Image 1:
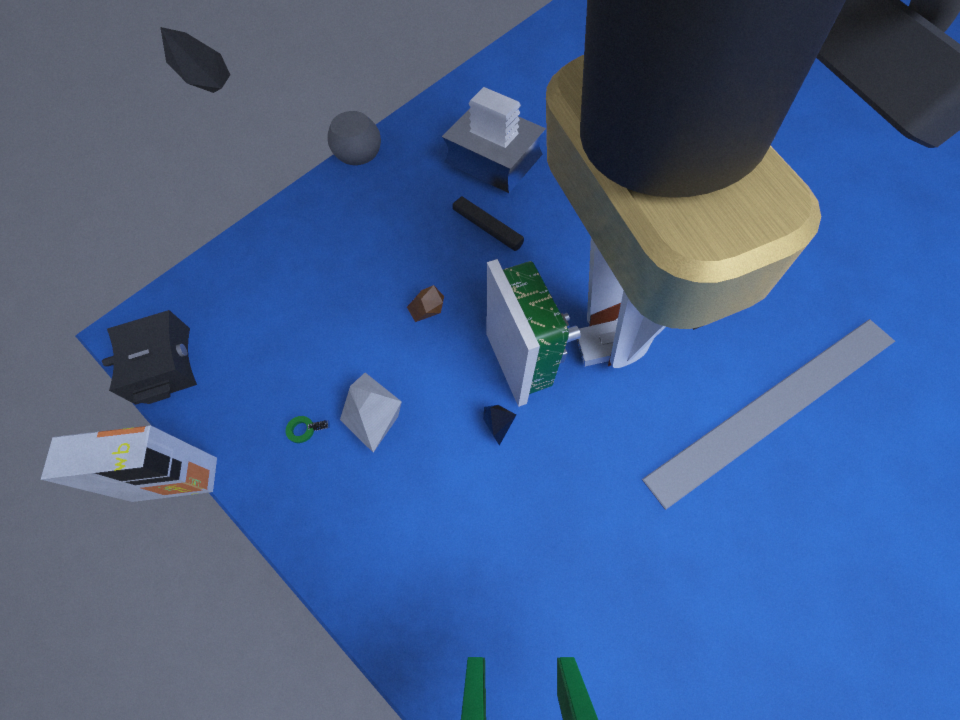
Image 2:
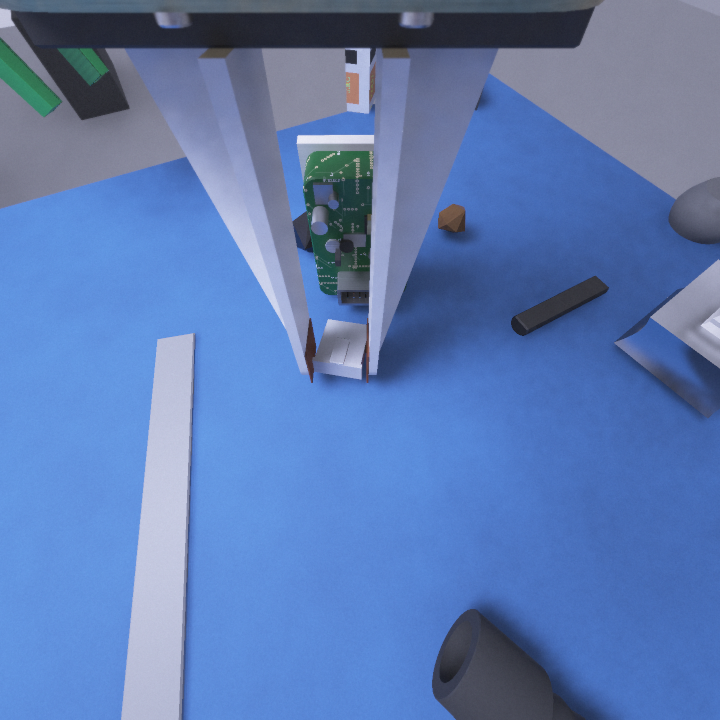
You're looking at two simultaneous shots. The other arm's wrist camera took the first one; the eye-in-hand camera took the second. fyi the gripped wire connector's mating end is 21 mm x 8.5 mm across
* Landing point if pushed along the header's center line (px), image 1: x=559, y=355
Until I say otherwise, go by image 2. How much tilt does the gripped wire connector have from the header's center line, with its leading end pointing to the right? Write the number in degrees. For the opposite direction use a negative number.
11
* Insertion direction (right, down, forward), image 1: [-0.94, 0.32, -0.15]
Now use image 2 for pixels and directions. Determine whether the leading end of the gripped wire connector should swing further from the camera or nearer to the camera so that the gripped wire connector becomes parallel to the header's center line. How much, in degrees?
9° nearer
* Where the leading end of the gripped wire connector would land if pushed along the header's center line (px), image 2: x=349, y=306
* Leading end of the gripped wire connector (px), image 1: x=579, y=348
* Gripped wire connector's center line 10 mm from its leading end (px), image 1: x=596, y=344
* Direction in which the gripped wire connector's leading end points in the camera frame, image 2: [0.19, -0.79, 0.58]
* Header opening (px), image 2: x=362, y=298
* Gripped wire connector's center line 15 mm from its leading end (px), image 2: x=342, y=350
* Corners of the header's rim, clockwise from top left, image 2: x=340, y=292, x=384, y=292, x=383, y=303, x=341, y=303
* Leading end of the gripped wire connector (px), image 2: x=349, y=327
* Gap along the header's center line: 13 mm
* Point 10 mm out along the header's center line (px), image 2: x=362, y=314
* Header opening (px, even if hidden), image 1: x=556, y=340
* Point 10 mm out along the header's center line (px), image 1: x=572, y=334
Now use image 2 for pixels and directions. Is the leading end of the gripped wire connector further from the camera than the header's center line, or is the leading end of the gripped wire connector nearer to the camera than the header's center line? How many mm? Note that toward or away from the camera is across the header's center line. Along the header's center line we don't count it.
7 mm further
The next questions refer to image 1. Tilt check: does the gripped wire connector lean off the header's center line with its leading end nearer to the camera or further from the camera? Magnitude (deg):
13° further
